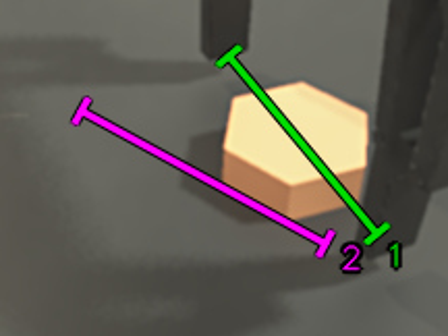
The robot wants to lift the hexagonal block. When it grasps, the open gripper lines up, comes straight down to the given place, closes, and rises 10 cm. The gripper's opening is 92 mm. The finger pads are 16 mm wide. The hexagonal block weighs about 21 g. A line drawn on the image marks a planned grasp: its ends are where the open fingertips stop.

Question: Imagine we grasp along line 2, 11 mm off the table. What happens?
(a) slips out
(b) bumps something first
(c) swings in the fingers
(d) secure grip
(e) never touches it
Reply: e
